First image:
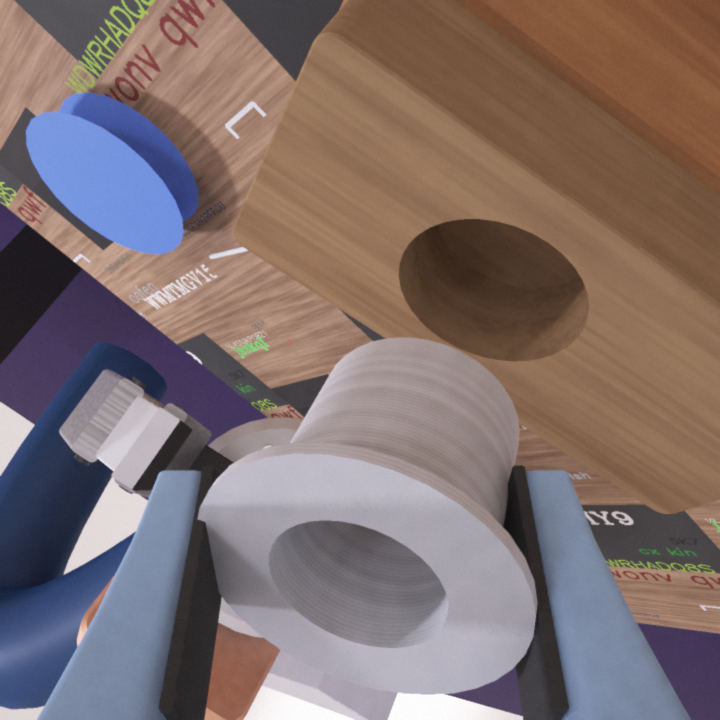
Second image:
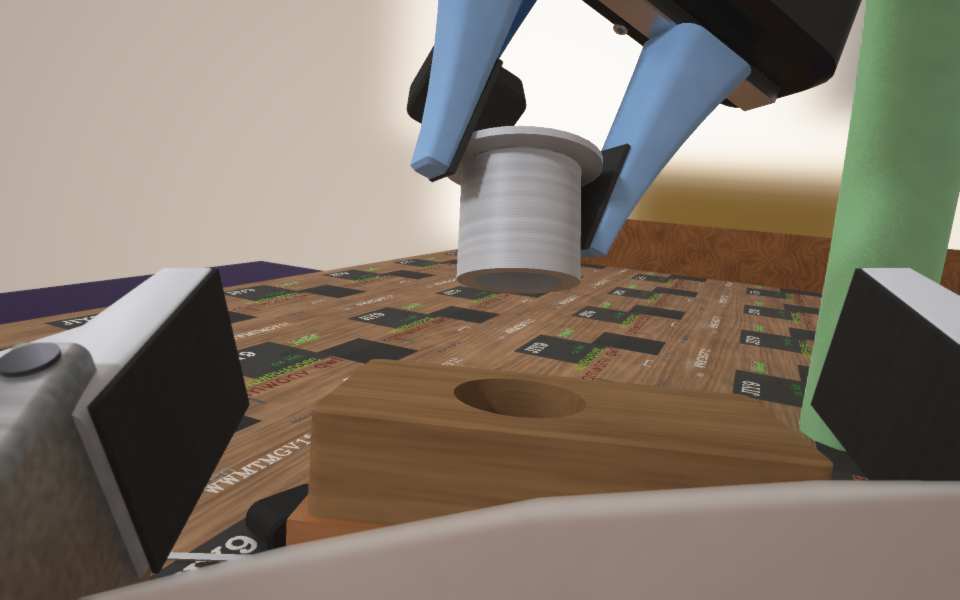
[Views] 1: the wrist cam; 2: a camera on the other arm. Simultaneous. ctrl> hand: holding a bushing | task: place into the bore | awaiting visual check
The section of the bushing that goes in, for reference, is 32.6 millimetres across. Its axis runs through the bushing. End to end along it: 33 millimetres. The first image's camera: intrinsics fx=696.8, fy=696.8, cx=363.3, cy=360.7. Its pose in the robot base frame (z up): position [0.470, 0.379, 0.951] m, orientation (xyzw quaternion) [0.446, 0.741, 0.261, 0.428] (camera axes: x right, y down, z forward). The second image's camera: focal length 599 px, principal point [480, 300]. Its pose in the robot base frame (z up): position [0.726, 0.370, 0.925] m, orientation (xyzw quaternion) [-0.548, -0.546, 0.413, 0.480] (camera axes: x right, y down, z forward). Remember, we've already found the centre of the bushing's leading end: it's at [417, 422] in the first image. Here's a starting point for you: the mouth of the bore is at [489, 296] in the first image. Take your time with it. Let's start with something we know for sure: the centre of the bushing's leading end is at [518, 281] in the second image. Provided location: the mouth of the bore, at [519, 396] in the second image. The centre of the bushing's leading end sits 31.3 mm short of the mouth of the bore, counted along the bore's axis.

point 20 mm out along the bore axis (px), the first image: [457, 377]
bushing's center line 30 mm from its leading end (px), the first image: [363, 566]
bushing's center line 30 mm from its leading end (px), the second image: [520, 174]
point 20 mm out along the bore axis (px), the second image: [525, 324]
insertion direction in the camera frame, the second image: [-0.08, 0.99, 0.13]
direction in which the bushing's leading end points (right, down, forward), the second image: [-0.04, 0.98, -0.17]
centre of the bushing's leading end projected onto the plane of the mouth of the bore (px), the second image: [508, 396]
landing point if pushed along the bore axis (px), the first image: [472, 290]

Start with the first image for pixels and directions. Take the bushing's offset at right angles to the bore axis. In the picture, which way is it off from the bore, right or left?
left

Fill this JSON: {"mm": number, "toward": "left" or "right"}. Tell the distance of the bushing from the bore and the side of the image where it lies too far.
{"mm": 3.3, "toward": "left"}

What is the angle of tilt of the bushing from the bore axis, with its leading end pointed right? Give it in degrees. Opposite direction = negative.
-2

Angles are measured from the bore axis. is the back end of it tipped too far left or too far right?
right

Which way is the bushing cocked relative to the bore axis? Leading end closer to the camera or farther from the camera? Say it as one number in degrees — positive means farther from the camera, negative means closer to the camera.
17

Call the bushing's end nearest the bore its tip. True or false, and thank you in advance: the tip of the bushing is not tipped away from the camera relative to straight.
False
